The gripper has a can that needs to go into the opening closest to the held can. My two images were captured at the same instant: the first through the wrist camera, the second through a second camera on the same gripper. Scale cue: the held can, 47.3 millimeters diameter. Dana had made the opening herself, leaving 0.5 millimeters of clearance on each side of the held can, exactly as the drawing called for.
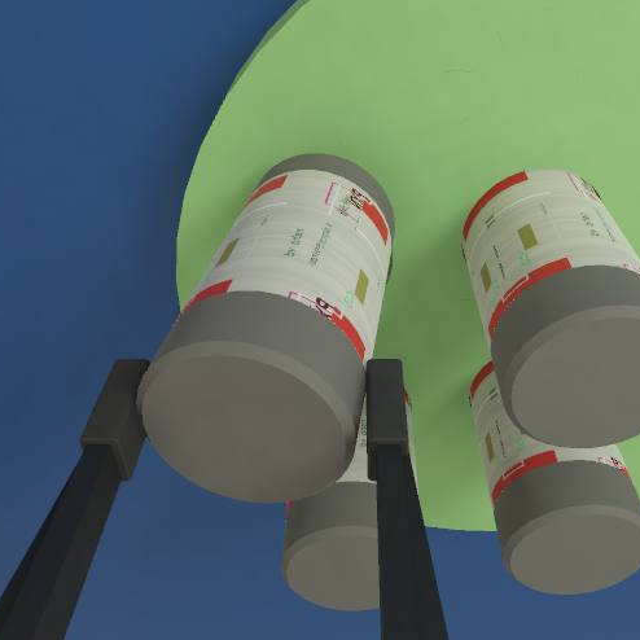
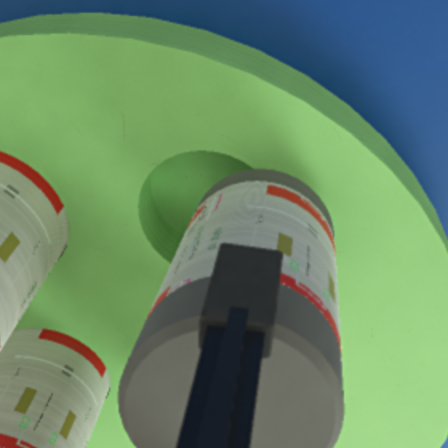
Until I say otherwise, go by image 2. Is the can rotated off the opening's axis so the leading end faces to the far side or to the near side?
far side
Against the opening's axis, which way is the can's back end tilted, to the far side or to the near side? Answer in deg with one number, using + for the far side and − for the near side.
-7.6
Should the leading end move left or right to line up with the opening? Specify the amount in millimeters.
18.6 mm left
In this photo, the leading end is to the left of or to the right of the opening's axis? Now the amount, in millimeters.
18.6 mm right
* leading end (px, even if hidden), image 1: (323, 221)
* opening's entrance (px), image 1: (323, 262)
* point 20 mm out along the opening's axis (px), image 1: (321, 293)
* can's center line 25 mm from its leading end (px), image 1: (308, 260)
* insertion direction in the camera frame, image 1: [0.00, -0.62, 0.78]
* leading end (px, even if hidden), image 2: (264, 236)
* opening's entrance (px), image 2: (210, 218)
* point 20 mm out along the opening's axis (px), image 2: (201, 249)
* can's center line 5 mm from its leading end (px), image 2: (262, 242)
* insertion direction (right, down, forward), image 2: [0.00, -0.62, 0.78]
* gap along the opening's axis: 5.6 mm
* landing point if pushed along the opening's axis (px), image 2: (265, 228)
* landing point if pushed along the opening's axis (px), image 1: (323, 213)
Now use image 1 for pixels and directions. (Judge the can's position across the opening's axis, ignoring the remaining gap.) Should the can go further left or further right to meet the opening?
right
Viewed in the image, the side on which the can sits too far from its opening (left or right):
Left
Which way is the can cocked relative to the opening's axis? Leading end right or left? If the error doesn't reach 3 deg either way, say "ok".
right
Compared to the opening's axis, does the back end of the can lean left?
yes
